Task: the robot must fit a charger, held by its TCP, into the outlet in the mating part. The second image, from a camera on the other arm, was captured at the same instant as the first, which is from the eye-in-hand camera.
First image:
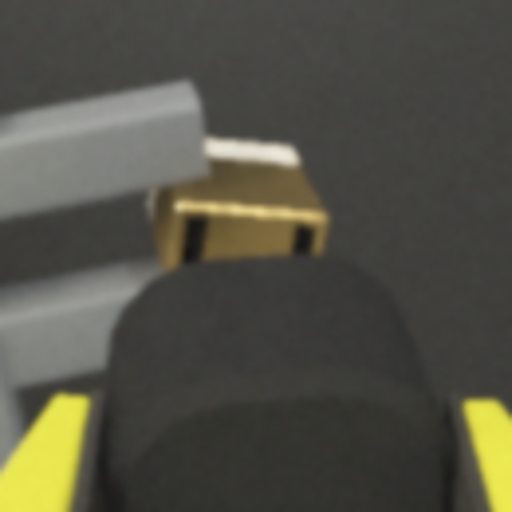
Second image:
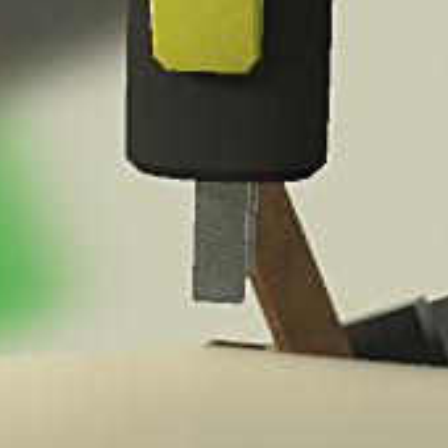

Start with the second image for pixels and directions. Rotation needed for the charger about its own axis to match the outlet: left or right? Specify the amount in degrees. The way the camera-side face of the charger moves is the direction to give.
10° left
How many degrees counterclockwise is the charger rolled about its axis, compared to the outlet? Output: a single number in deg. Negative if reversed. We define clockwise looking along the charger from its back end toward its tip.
+10
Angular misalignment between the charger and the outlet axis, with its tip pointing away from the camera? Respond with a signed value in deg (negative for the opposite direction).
+4
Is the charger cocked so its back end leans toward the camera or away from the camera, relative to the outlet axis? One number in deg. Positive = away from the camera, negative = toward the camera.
-4
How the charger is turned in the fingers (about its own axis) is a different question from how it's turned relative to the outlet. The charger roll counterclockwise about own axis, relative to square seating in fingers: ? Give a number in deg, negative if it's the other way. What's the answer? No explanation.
+2
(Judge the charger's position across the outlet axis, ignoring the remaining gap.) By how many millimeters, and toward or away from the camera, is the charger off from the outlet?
2.0 mm toward the camera.
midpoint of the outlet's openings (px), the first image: [247, 251]
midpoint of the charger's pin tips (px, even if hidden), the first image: [243, 287]
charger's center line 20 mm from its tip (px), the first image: [261, 385]
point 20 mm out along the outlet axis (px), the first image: [277, 332]
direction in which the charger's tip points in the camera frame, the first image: [-0.08, -0.30, 0.95]
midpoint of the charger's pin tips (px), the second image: [224, 288]
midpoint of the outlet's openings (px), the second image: [226, 357]
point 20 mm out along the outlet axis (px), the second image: [229, 208]
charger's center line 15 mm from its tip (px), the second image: [228, 173]
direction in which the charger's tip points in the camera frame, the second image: [-0.02, 0.99, 0.12]
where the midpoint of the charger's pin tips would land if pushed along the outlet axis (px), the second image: [222, 361]
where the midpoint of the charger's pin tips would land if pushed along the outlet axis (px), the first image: [230, 250]
